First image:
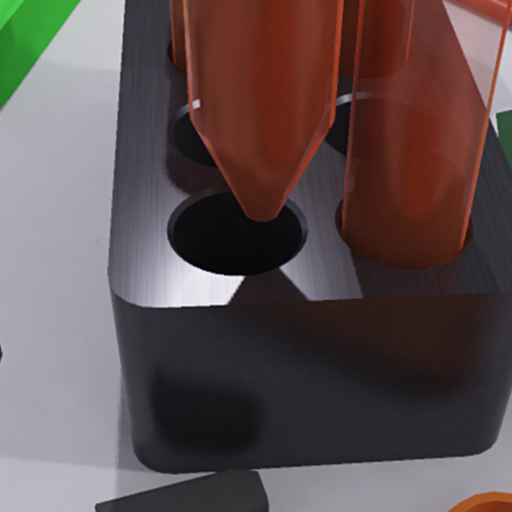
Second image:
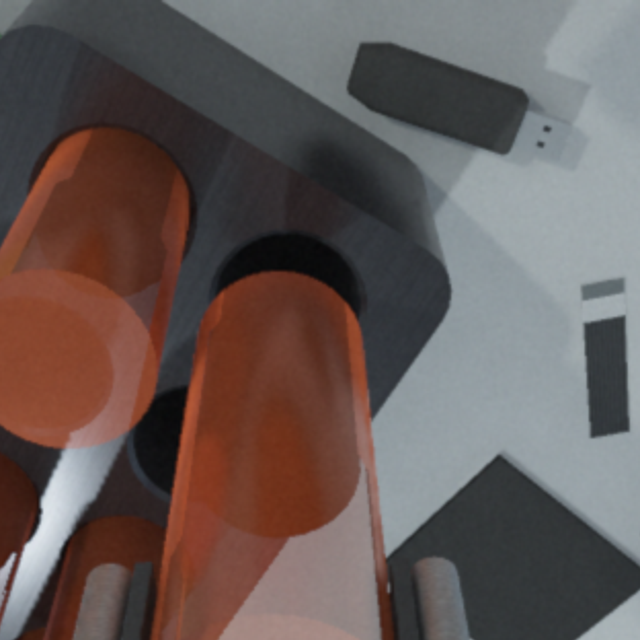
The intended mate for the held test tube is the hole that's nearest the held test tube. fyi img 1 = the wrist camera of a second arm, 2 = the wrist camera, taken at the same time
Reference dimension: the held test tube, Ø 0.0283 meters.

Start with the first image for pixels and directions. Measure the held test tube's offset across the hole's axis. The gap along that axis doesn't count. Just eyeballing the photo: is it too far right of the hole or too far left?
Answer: It's too far right.

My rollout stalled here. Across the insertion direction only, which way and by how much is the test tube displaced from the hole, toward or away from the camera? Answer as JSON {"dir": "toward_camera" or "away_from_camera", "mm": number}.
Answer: {"dir": "toward_camera", "mm": 6}

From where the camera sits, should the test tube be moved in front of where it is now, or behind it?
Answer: behind

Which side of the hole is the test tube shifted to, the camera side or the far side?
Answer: The camera side, 6 mm.
